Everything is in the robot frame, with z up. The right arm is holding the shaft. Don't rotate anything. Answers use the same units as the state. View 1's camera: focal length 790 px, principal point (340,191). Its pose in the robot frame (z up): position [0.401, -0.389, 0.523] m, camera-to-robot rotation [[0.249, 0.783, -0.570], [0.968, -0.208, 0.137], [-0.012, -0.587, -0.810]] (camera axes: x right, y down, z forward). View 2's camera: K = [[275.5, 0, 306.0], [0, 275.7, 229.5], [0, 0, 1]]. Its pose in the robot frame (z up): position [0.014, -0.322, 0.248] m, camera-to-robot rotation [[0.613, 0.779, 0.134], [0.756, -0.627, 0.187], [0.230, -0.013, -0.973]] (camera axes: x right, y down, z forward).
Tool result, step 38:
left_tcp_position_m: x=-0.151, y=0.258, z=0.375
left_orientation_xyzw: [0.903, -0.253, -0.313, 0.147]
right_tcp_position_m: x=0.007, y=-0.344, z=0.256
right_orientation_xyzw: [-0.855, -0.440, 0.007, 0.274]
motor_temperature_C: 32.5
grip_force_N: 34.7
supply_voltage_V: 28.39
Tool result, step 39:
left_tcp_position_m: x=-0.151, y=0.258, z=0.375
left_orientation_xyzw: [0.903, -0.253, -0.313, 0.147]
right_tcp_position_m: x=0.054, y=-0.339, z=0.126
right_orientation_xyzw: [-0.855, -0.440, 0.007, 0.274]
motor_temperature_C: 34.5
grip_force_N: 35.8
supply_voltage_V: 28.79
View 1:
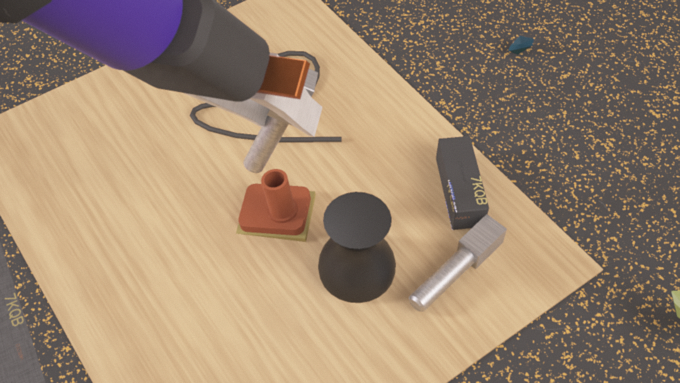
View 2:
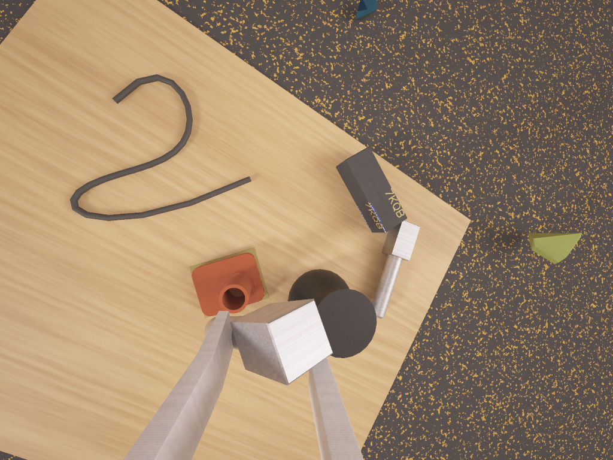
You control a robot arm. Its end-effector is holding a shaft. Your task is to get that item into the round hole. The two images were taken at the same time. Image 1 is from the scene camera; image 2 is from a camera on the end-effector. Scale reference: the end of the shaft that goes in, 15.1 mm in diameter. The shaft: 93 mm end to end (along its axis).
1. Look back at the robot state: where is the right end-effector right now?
x=0.054, y=-0.339, z=0.126
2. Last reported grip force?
35.8 N
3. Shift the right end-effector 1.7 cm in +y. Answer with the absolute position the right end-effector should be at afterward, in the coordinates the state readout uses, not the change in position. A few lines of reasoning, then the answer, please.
Now at x=0.054, y=-0.339, z=0.126
Move by x=0.000, y=0.017, z=0.000
x: 0.054 + 0.000 = 0.054
y: -0.339 + 0.017 = -0.322
z: 0.126 + 0.000 = 0.126
=> x=0.054, y=-0.322, z=0.126
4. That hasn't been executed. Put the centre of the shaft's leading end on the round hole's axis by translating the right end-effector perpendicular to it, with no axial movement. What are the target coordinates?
x=0.049, y=-0.327, z=0.127
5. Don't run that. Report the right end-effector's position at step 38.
x=0.007, y=-0.344, z=0.256
